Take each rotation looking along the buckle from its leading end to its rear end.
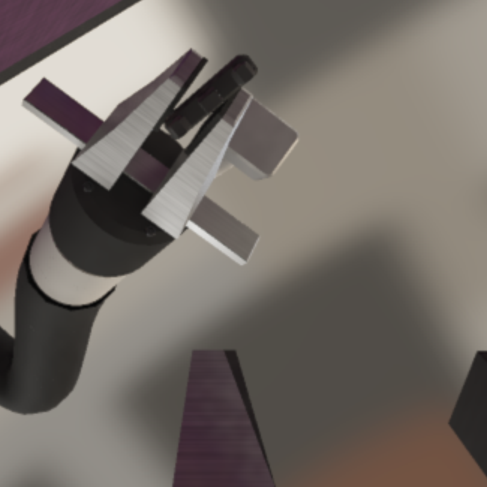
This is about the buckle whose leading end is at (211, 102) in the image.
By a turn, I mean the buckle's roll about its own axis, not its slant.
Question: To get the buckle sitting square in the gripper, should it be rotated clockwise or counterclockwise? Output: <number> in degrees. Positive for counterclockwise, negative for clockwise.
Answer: 14
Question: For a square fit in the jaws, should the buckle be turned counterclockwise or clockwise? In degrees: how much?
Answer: counterclockwise, 14°
